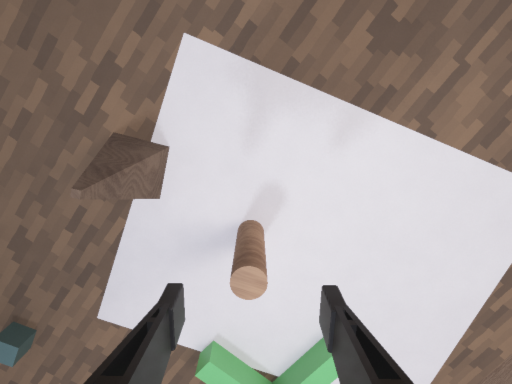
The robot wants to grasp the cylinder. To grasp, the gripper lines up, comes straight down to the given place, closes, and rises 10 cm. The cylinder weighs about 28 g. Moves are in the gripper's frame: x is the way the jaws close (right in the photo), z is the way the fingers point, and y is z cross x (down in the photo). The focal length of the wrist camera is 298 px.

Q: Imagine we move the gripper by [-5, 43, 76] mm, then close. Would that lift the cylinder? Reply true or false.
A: false

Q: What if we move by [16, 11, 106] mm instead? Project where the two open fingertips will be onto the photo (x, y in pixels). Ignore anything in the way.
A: [234, 235] and [311, 236]

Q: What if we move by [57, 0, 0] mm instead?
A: [307, 303] and [441, 305]
